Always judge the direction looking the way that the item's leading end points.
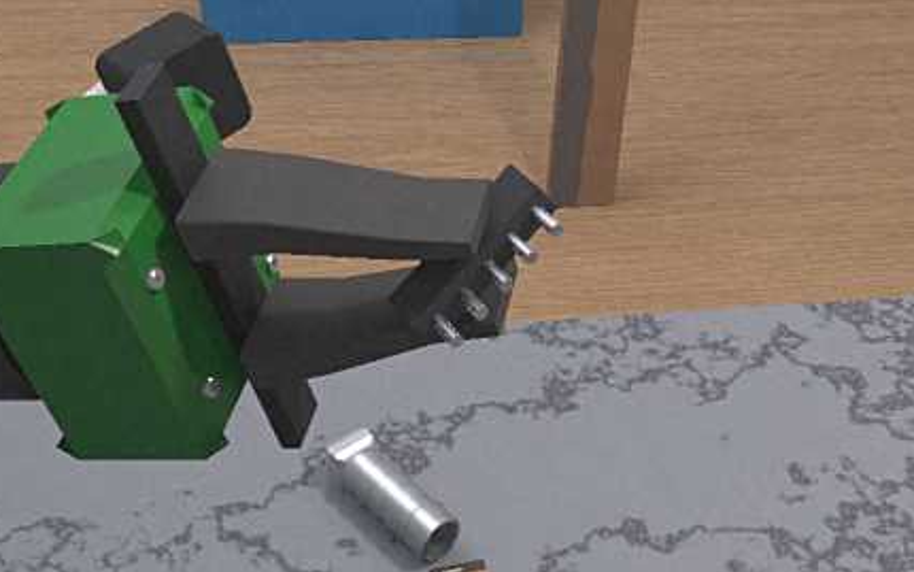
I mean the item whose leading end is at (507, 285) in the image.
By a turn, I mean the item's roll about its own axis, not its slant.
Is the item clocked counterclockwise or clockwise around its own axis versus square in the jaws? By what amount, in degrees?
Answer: 23.9° clockwise
